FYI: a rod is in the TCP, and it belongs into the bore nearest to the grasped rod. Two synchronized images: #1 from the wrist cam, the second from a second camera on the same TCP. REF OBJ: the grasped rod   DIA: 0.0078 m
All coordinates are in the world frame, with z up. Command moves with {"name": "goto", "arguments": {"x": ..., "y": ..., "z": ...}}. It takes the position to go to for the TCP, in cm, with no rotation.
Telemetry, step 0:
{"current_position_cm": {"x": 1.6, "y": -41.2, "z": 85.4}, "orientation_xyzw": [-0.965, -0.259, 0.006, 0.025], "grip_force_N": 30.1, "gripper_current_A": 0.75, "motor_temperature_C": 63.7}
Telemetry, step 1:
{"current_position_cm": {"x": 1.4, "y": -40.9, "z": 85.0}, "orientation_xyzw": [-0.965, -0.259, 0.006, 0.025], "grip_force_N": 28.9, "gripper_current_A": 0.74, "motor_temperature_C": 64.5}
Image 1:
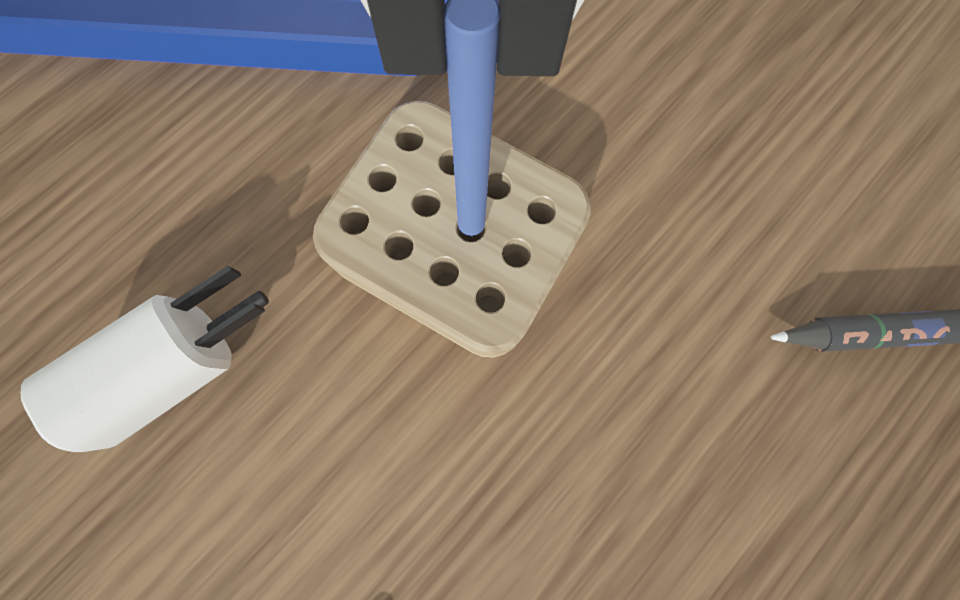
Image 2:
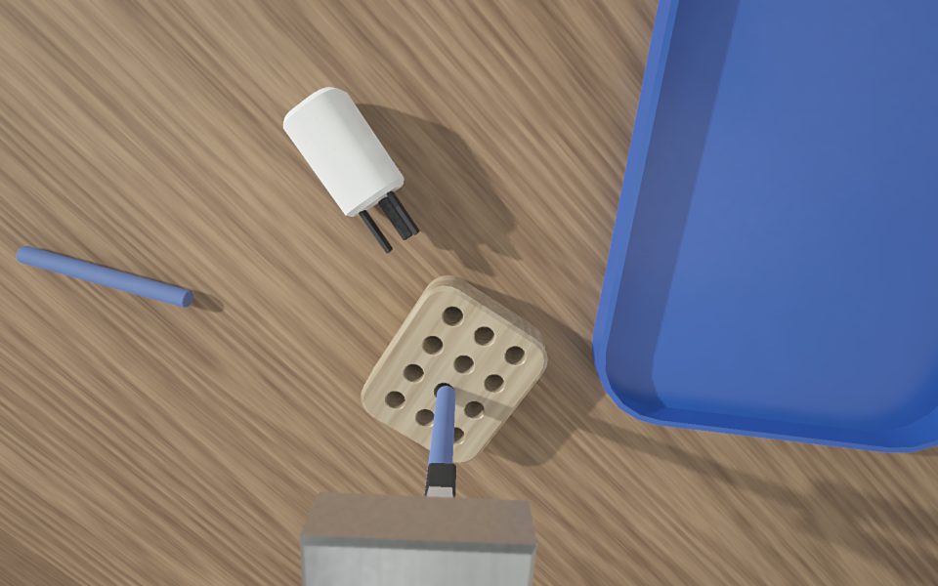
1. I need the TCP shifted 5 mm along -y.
{"name": "goto", "arguments": {"x": 1.4, "y": -41.4, "z": 85.0}}
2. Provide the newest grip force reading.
28.9 N
